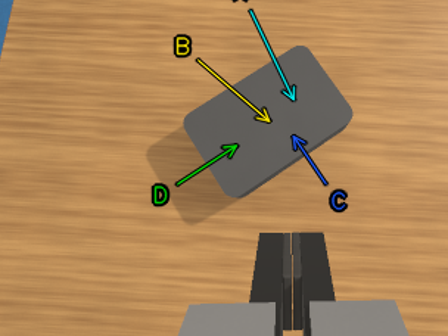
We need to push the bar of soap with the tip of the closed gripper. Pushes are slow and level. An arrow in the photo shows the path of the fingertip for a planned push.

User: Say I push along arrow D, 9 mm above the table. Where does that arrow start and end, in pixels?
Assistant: From [177, 184] to [236, 145]

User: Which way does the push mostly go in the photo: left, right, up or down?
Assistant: right

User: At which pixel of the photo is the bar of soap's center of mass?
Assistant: [269, 122]

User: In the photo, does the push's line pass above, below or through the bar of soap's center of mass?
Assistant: Through it

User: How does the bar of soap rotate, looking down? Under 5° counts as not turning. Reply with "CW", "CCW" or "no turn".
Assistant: no turn
